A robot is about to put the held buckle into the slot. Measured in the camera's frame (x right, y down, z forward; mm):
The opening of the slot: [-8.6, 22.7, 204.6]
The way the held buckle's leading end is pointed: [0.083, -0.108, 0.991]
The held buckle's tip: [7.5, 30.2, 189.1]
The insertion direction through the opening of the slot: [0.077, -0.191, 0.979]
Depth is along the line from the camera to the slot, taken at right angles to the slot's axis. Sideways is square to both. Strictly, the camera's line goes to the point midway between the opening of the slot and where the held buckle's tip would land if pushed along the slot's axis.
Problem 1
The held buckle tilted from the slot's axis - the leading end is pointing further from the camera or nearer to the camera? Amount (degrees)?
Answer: Further, 4.6°
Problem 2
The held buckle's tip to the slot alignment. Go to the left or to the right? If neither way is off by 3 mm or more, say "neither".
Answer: Left
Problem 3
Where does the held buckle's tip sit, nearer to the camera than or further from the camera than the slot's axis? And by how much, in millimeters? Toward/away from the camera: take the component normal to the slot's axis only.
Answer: 0 mm
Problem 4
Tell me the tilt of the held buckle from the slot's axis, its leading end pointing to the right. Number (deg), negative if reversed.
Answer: 1.5
